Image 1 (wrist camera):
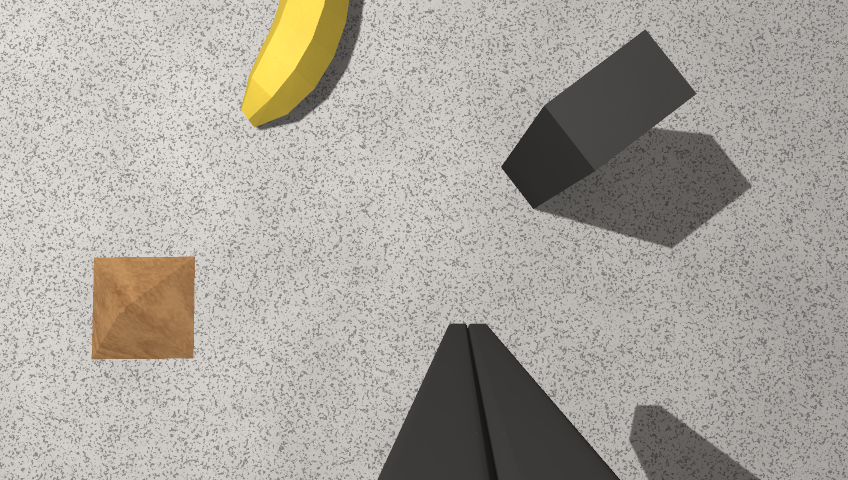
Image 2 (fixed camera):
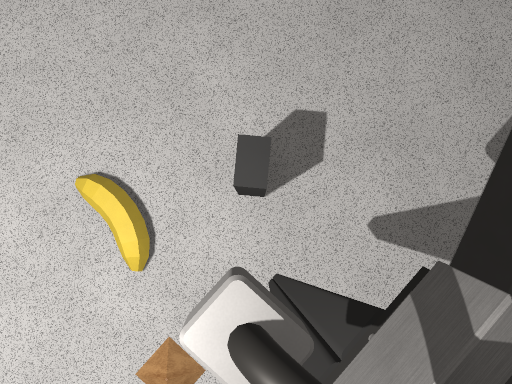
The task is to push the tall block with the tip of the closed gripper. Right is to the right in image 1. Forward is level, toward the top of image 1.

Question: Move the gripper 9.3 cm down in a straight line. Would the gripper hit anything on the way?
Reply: No.
